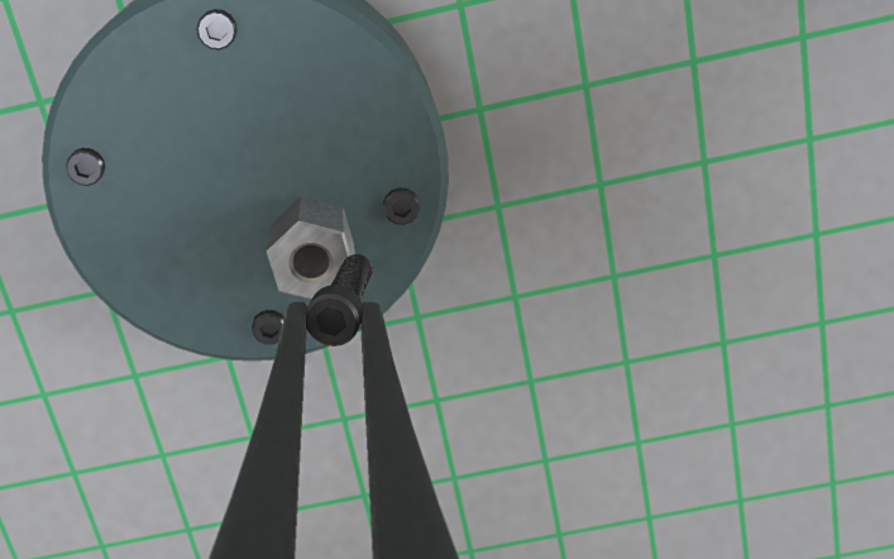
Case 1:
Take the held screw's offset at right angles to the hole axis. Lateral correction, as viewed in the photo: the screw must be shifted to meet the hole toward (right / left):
Left

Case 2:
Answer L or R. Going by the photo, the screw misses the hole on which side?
R

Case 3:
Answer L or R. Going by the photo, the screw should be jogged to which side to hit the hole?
L

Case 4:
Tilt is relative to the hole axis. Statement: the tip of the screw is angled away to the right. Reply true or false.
true

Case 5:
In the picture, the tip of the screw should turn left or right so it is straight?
left

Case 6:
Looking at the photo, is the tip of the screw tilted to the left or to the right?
To the right.

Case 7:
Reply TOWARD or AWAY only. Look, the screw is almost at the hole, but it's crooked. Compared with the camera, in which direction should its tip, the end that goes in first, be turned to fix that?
TOWARD

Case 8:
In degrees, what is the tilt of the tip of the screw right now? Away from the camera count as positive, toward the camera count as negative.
+4.7°
